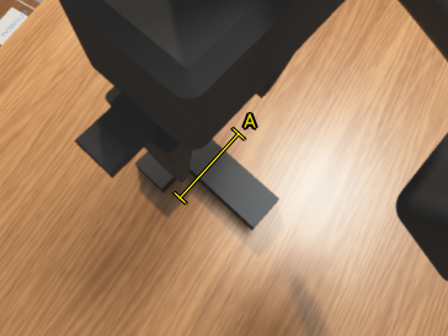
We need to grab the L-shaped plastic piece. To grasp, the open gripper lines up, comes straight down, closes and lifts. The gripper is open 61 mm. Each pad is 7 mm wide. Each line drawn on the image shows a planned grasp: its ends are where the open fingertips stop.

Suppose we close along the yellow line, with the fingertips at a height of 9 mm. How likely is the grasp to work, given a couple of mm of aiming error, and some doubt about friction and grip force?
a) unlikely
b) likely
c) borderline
b
